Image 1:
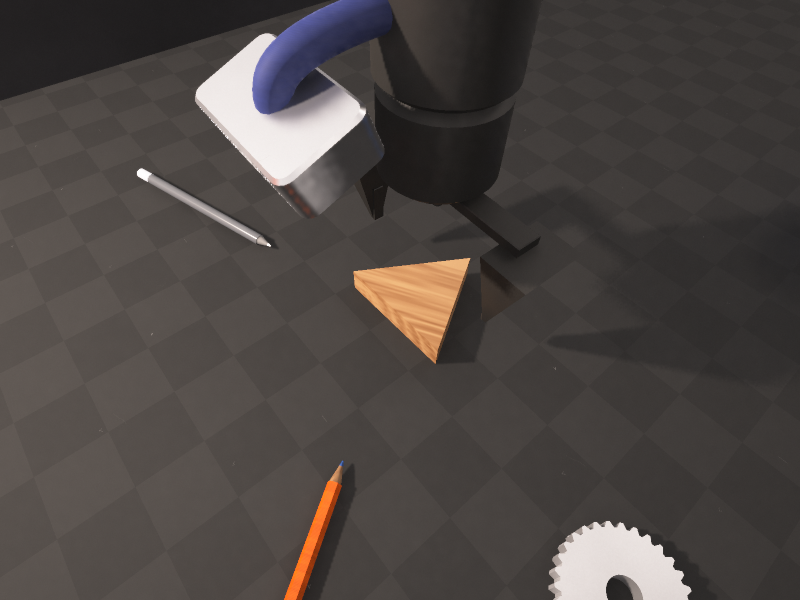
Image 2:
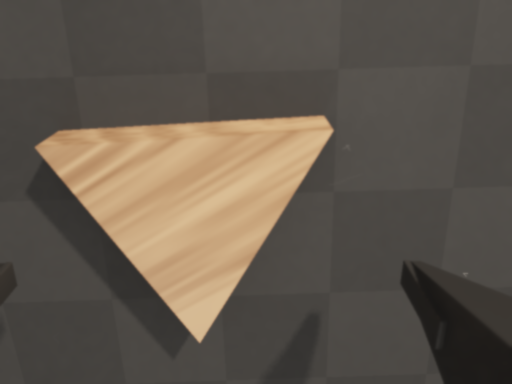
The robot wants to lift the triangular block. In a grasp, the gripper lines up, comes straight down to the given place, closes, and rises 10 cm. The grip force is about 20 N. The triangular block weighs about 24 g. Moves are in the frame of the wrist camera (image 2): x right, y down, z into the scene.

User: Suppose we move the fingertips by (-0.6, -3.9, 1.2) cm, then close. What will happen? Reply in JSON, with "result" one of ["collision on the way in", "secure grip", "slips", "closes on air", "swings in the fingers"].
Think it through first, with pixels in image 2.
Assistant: Open fingertips: (16, 126) and (367, 125)
Their height above the table: 0.3 cm
Way in: clear.
The fingers overlap it by 1.3 cm from their tips.
Width at the pads: 7.5 cm
Once gripped, the pads press on it head-on.
Weight: about 24 g
Center of mass: (193, 203), 2.1 cm horizontally from the middle of where it's gripped
The pads can hold that.
Answer: {"result": "secure grip"}
